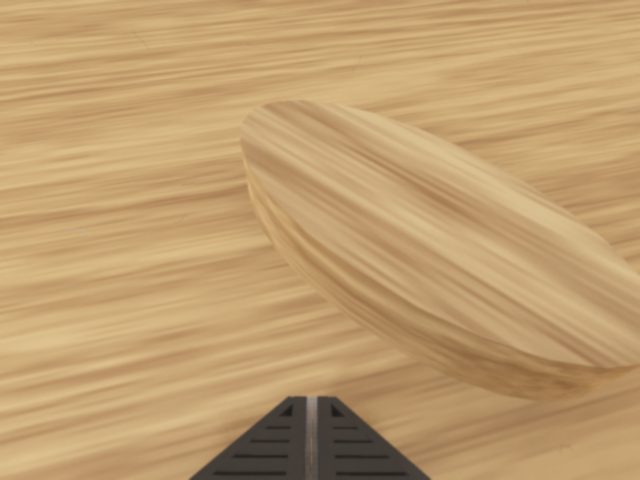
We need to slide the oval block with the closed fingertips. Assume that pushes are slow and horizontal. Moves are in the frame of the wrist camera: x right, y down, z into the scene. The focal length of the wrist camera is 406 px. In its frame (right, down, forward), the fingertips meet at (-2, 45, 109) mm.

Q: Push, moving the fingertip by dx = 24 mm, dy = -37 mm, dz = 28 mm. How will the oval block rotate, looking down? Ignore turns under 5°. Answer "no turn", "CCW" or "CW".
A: no turn

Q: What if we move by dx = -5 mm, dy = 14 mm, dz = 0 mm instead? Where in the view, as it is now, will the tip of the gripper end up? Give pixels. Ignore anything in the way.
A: (292, 458)

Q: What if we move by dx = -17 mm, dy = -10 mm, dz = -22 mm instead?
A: (228, 402)
